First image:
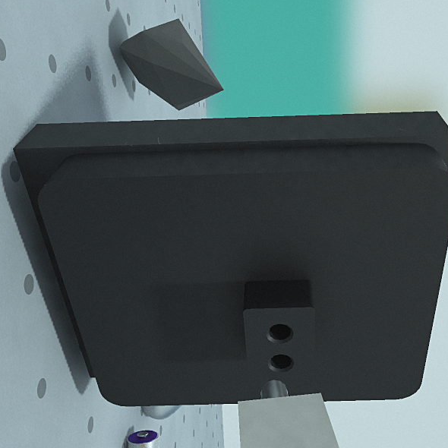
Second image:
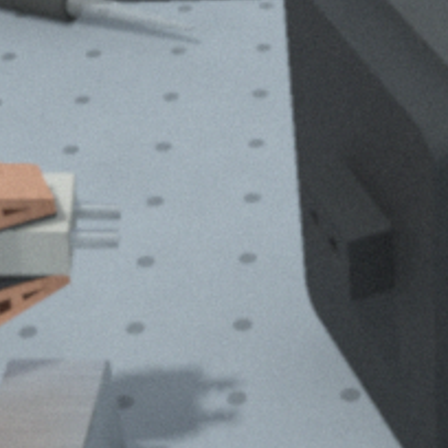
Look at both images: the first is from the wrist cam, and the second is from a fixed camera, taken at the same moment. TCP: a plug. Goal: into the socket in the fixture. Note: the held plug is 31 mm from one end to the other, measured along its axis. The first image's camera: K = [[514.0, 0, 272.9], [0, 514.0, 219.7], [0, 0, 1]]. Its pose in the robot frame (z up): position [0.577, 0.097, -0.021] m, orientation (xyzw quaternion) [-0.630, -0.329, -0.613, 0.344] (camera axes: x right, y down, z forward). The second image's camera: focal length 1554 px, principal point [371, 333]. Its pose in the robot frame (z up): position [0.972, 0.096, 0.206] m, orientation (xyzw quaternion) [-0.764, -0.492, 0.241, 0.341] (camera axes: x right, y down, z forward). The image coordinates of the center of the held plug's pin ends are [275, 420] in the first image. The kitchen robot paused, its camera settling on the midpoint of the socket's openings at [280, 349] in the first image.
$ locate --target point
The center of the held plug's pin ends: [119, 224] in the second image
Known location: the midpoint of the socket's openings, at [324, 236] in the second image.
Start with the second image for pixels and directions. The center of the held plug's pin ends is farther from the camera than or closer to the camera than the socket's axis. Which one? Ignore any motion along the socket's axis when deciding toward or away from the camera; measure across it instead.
Farther
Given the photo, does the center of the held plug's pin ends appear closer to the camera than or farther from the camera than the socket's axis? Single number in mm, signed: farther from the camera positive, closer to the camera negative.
+23
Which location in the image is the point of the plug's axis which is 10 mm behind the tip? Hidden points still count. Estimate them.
[78, 223]
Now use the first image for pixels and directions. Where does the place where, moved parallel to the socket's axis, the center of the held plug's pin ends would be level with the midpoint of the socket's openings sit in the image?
[273, 271]
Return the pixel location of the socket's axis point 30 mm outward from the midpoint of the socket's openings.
[282, 445]
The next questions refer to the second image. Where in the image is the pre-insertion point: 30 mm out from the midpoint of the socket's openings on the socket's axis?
[207, 270]
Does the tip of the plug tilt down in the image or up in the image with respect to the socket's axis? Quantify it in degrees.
16.2° down
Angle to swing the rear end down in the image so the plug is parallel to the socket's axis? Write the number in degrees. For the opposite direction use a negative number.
+16.2
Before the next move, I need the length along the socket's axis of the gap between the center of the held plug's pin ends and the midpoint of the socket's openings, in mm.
43
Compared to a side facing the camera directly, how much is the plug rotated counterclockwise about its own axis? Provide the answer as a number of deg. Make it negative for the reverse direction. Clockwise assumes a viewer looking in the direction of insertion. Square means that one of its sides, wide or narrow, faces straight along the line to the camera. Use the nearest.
-35.4
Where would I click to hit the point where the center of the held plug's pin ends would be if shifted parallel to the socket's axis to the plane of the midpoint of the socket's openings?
[282, 179]
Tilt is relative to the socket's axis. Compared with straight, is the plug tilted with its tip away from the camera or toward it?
It's tilted with its tip toward the camera.
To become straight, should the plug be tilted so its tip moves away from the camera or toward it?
It should be tilted so its tip moves away from the camera.
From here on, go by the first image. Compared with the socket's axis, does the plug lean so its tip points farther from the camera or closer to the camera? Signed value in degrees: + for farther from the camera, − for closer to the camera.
+19.0
